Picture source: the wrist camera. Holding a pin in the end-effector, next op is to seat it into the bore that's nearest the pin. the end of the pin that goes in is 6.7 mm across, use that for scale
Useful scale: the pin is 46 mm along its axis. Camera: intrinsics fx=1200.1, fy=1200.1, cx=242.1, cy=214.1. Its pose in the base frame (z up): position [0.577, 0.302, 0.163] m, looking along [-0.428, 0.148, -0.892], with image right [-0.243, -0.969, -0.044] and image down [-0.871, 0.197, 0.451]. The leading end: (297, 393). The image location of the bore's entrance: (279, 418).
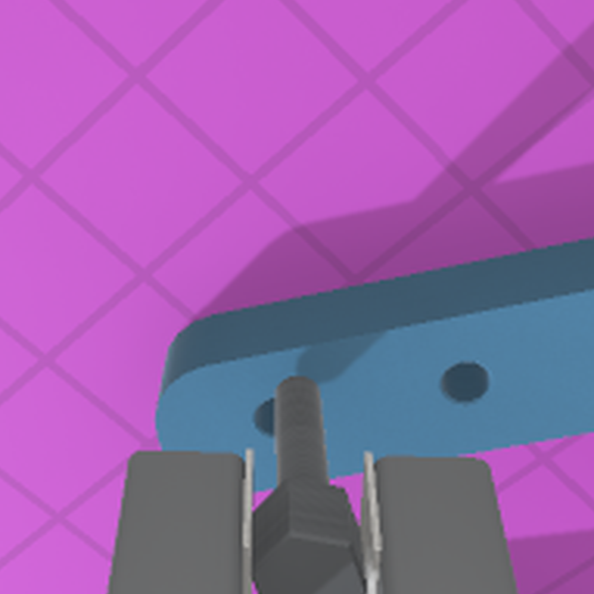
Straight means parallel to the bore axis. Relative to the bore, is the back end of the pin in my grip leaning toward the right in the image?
Yes
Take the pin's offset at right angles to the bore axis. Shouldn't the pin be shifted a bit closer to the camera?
No
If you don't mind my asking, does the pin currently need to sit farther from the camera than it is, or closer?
farther
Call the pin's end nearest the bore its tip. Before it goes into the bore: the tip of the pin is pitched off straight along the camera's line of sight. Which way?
Away from the lens
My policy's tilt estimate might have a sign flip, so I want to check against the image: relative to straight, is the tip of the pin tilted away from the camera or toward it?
The tip is tilted away from the camera.
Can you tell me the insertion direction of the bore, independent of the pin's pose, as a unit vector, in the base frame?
[0.00, 0.00, -1.00]
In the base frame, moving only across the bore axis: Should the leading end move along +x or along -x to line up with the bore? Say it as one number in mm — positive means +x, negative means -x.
-5.3
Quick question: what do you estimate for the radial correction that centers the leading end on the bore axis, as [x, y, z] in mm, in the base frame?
[-5.3, 4.1, 0.0]
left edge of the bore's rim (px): (255, 417)
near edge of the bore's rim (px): (279, 399)
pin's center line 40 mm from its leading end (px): (307, 553)
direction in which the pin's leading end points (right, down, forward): [0.01, -0.32, 0.95]
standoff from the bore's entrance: 2.2 mm
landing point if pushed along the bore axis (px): (297, 385)
